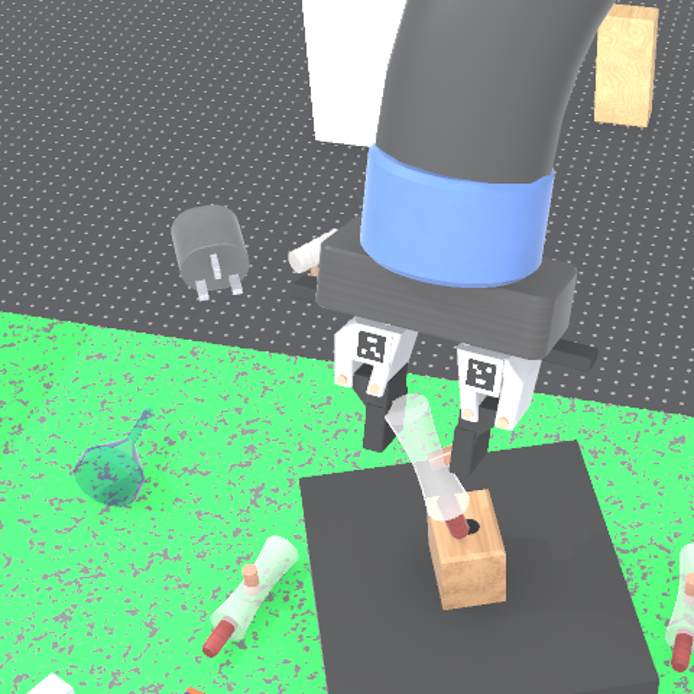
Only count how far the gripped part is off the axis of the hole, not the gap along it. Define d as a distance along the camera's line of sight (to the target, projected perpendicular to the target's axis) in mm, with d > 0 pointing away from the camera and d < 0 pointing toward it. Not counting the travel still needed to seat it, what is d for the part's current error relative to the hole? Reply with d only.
-6.1
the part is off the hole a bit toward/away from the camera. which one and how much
toward, 6.1 mm
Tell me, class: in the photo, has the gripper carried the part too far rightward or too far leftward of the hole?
It has carried it too far leftward.
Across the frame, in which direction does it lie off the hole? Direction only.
left
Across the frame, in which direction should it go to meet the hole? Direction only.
right
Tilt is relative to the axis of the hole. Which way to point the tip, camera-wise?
Away from the camera.
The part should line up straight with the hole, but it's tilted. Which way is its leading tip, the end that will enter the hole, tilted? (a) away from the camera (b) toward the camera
b
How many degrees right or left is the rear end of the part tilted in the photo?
16° left.
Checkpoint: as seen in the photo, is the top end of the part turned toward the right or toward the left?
left
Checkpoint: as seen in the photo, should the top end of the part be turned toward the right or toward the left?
right
